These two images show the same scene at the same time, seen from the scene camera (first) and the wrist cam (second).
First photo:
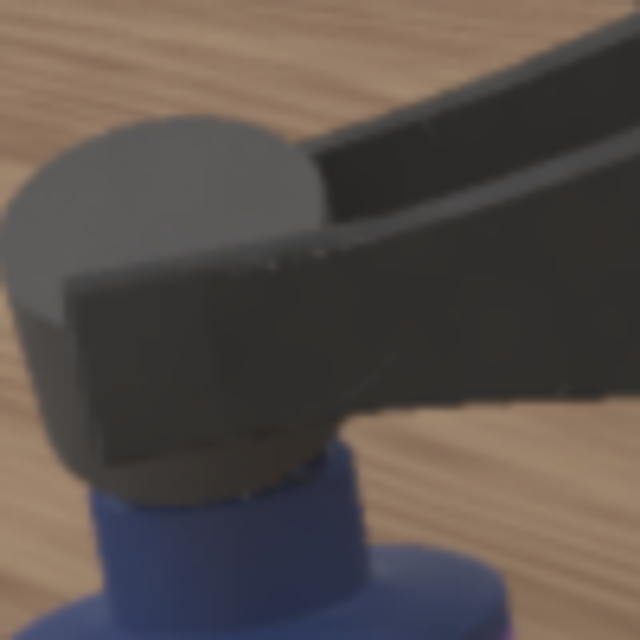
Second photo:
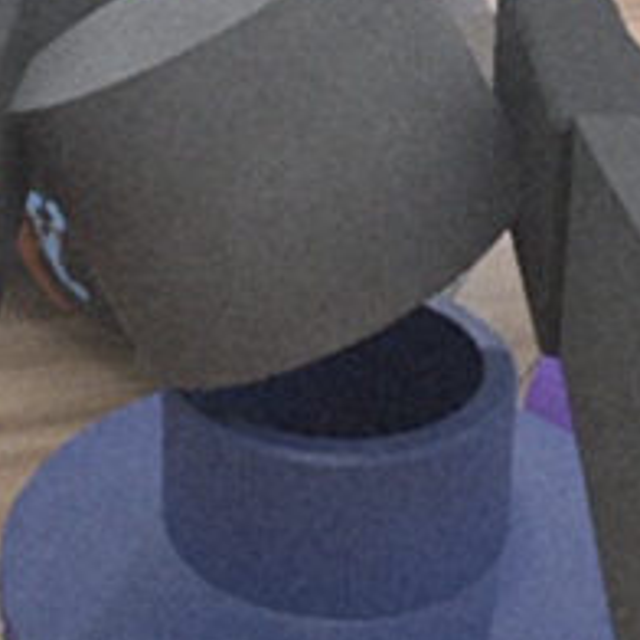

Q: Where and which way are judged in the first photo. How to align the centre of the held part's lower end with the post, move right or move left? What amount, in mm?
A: Right, 0.4 mm

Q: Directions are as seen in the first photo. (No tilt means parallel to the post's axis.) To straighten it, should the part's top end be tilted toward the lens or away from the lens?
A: Away from the lens, 28 degrees.

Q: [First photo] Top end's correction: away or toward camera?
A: away

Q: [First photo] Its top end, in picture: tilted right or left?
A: left

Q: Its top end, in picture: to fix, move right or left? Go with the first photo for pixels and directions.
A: right
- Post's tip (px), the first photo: [219, 467]
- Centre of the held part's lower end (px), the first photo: [203, 395]
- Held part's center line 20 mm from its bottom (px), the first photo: [162, 235]
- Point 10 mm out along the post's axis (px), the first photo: [202, 365]
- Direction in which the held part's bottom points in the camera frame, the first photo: [0.09, 0.73, 0.68]
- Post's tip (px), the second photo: [338, 357]
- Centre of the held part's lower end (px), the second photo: [336, 264]
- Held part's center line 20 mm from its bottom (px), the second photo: [203, 16]
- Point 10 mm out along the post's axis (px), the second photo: [341, 231]
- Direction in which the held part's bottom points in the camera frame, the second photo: [0.47, 0.87, 0.18]
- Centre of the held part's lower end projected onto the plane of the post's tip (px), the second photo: [334, 354]
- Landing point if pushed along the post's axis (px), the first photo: [216, 468]

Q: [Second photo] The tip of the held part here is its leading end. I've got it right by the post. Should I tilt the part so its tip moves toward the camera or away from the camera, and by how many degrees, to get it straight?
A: Tip away from the camera, 6°

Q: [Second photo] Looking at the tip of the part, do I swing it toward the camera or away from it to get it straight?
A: Away
